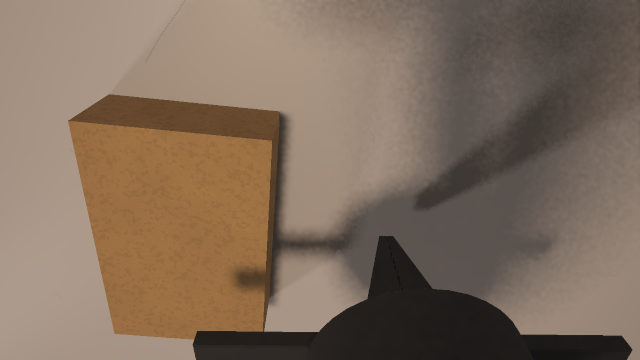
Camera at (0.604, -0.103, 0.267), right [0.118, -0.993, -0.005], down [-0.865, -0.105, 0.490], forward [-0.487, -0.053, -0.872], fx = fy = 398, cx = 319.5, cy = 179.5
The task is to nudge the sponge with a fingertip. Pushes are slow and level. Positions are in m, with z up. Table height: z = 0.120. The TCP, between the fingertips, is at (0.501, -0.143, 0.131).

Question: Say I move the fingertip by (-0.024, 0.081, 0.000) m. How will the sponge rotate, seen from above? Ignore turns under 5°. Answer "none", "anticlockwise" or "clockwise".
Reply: clockwise

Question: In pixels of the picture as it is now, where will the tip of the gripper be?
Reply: (197, 267)
